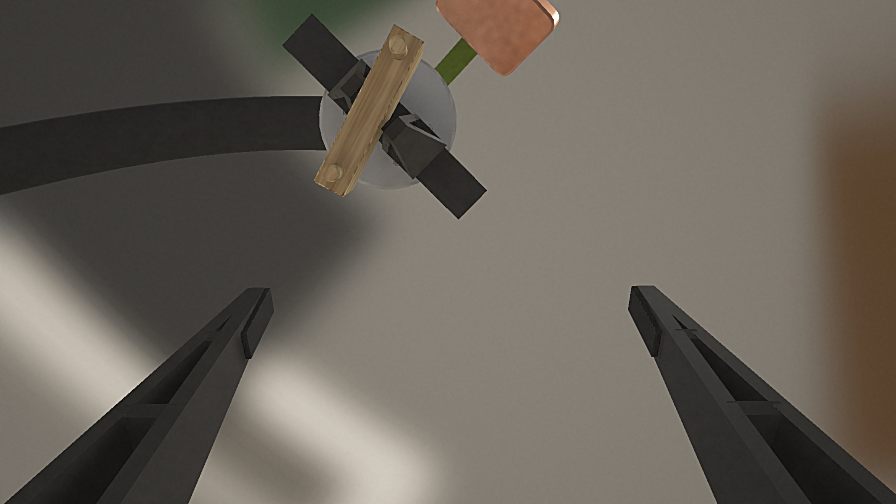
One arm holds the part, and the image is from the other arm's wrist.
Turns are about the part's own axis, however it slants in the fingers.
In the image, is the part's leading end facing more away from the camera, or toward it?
toward
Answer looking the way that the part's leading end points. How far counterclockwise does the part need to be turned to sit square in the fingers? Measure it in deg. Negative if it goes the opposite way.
16
